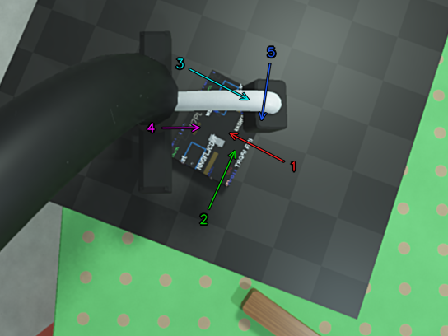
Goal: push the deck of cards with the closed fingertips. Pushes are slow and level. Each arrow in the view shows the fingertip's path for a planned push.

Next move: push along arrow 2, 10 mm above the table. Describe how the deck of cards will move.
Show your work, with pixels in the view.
The push goes from (208, 208) to (234, 151).
In the view, it goes mostly up.
The center of mass is at (219, 128).
The push's line passes right of the center of mass.
Pushing up, right of the center of mass, turns it counterclockwise.
Answer: It slides, and turns counterclockwise by about 25° (seen from above).
